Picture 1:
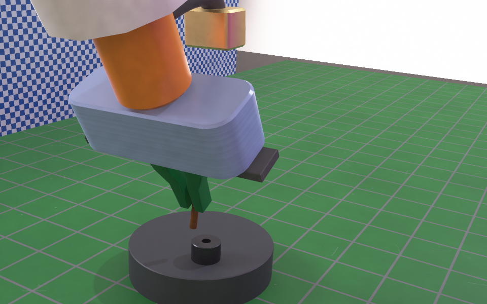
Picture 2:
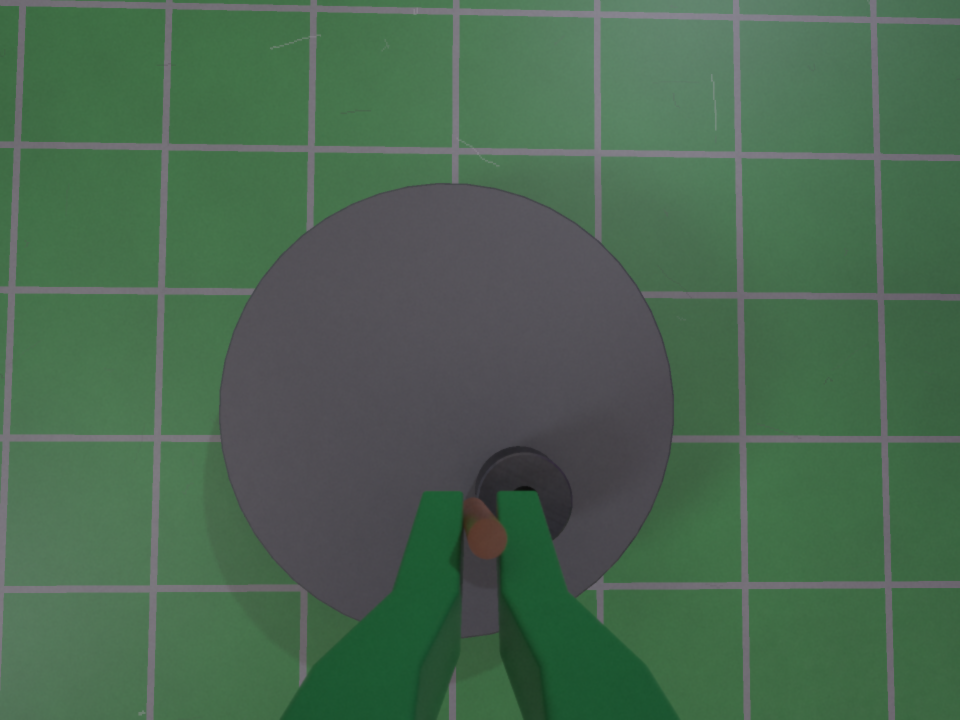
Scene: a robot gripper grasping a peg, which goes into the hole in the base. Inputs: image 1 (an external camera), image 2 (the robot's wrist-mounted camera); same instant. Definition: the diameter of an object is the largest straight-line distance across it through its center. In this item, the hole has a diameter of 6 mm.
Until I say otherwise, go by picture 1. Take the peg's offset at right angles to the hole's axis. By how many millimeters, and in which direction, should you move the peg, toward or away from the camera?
5.3 mm toward the camera

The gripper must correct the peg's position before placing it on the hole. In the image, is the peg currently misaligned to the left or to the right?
To the left

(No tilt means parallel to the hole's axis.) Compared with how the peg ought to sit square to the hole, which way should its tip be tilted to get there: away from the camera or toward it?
Away from the camera

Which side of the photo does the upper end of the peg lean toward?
The right.

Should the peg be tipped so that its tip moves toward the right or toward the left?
Its tip should move toward the right.

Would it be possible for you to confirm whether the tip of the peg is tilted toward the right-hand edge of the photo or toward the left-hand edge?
It is tilted toward the left-hand edge.
